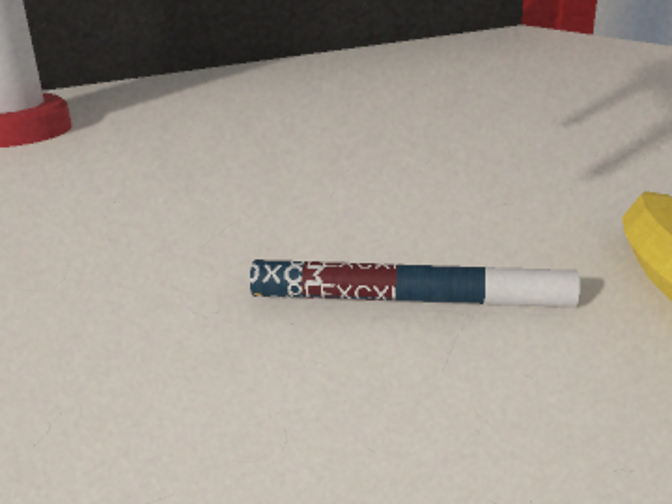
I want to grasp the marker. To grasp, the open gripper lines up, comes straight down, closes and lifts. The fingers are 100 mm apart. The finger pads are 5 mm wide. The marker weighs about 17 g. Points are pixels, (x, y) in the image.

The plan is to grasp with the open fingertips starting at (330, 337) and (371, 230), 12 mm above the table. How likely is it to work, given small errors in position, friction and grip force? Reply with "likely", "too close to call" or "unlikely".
too close to call
